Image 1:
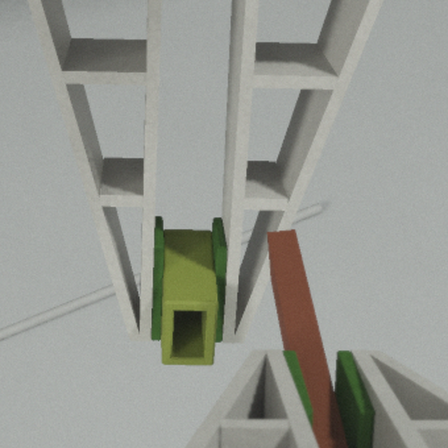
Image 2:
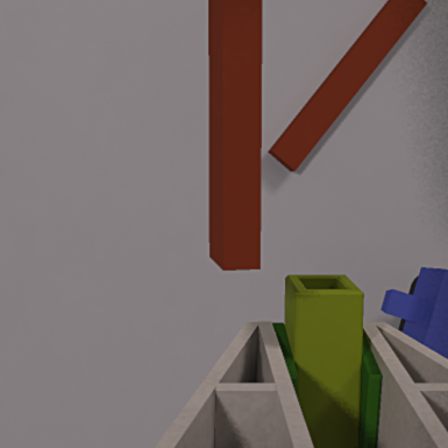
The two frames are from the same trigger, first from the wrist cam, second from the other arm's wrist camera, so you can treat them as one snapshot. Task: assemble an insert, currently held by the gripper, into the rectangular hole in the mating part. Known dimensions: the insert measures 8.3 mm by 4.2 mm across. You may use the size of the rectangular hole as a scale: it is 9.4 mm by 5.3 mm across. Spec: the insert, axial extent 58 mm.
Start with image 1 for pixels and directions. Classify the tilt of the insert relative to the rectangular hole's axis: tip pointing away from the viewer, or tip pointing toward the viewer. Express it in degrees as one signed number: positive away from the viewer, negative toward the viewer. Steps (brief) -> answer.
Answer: If it were straight, the insert would be seen about 32° from end-on
It's seen about 30° from end-on
Its back end leans 32 - 30 = 2° toward the viewer, so its tip points away from the viewer
So: 2
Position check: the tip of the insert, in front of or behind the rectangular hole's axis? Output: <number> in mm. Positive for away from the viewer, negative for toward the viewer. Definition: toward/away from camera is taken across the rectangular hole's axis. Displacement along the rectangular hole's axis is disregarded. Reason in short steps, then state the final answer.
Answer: Image 1: tip at (282, 254), rectangular hole at (189, 335)
Image 2: tip at (234, 262), rectangular hole at (322, 282)
Let g be the gap along the axis, d the offset away from image 1's camera, and s the offset to the right in image 1
s ≈ 15.6 mm
In image 1 it looks -11.4 mm out along the axis: 0.59 g + 0.81 d - 0.06 s = -11.4
In image 2 it looks 1.9 mm out along the axis: 0.98 g + 0.17 d - 0.05 s = 1.9
Solving: g = 5.7 mm, d = -17.1 mm
So: -17.1
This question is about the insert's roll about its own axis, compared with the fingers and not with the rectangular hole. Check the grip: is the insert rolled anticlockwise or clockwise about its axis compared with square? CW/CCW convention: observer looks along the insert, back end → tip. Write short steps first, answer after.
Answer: Across its tip, its midline runs from (268, 256) to (296, 253)
Square in the fingers, that would run from (268, 254) to (296, 254)
So it's rolled about 7° anticlockwise
So: anticlockwise
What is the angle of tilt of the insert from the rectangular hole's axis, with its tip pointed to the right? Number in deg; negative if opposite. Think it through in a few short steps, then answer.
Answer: Tip at (282, 254)
30 mm back along its center line: (307, 372)
If it were straight, that would be at (304, 379)
The difference has a component of 3.8 px to the right
At about 7.94 px/mm, that's 3.8 / 7.94 = 0.5 mm
Its back end leans asin(0.5 / 30) = 1° that way, so its tip points to the left
So: -1
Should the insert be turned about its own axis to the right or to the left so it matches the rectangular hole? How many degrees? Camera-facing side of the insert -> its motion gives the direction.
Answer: 8° right
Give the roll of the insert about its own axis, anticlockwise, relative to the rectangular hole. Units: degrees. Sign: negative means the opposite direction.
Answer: 8
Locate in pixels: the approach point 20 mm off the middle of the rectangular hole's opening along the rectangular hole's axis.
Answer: (192, 414)
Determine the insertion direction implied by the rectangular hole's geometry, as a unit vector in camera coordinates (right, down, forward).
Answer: [0.02, -0.55, 0.83]
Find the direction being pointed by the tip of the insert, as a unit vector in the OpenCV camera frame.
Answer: [0.01, -0.52, 0.85]
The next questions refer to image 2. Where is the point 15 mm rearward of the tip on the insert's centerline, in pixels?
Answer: (234, 127)
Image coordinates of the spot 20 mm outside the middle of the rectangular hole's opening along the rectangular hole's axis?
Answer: (326, 128)
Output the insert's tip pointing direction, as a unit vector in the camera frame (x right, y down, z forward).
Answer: [0.01, 0.98, 0.20]
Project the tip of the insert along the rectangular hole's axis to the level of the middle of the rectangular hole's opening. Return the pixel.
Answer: (233, 312)
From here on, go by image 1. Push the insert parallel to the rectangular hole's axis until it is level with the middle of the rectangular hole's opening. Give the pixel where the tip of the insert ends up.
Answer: (279, 235)
